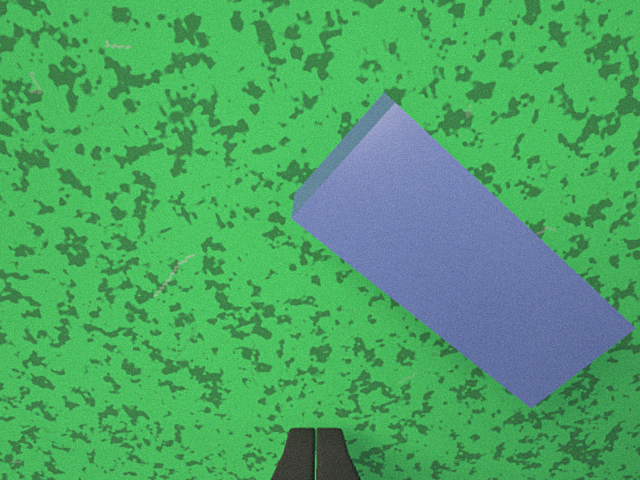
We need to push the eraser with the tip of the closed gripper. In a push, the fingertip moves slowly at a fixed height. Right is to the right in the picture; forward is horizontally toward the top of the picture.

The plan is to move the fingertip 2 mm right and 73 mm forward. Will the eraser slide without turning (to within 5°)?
No
